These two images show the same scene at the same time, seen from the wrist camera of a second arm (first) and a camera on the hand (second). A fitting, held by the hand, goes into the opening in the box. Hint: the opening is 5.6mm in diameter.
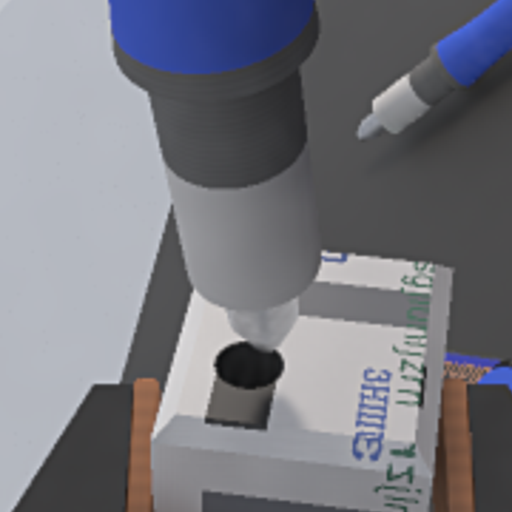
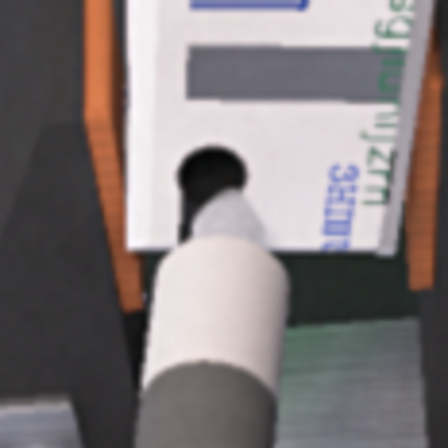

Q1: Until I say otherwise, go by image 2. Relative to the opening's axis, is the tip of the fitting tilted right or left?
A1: right

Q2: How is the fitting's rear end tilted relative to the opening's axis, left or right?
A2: left

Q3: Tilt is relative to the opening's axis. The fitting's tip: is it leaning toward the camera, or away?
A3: toward

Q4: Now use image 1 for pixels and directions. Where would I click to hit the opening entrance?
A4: [249, 364]

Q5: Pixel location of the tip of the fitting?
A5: [267, 340]

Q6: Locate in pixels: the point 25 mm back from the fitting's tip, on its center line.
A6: [224, 85]

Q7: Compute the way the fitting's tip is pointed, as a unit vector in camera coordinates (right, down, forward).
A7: [0.09, 0.61, 0.78]

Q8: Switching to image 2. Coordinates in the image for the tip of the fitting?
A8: [232, 201]

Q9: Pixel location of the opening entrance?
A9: [212, 176]

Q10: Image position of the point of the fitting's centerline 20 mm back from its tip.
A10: [209, 402]

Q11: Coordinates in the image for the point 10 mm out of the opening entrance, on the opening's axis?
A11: [216, 260]

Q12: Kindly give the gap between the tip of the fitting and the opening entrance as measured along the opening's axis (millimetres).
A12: 2.9 mm

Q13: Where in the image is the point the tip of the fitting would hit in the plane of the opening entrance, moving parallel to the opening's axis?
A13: [230, 177]

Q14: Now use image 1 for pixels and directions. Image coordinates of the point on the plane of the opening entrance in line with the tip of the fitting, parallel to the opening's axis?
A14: [267, 367]
